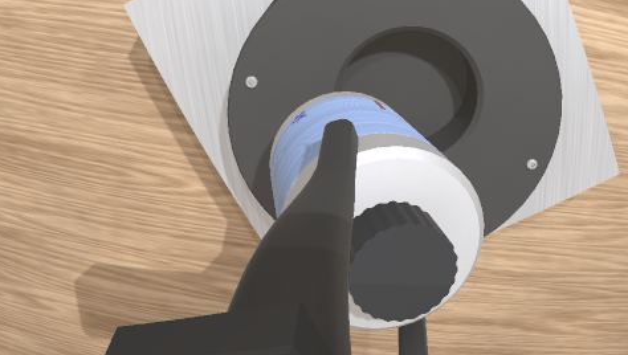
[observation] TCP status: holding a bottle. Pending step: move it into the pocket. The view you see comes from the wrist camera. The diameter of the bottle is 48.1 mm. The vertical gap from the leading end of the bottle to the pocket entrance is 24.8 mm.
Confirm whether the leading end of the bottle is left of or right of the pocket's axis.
Left

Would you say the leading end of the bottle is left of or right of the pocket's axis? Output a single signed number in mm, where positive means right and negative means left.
-26

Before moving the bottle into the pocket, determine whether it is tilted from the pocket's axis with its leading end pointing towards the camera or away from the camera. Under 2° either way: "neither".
Away

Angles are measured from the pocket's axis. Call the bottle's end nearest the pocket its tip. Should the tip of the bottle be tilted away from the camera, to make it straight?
No

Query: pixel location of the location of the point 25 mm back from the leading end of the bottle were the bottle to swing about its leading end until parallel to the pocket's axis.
(341, 198)

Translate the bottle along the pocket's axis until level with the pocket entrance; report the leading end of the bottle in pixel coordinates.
(342, 132)

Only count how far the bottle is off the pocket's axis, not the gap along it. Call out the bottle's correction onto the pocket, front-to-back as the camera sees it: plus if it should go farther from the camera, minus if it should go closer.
-9 mm

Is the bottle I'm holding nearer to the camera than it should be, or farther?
It's farther than it should be.

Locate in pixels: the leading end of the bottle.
(341, 161)

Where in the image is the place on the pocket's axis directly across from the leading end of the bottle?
(417, 126)

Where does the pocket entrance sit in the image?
(409, 100)

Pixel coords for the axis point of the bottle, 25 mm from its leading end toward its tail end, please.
(356, 188)

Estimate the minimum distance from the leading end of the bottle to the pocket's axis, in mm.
28
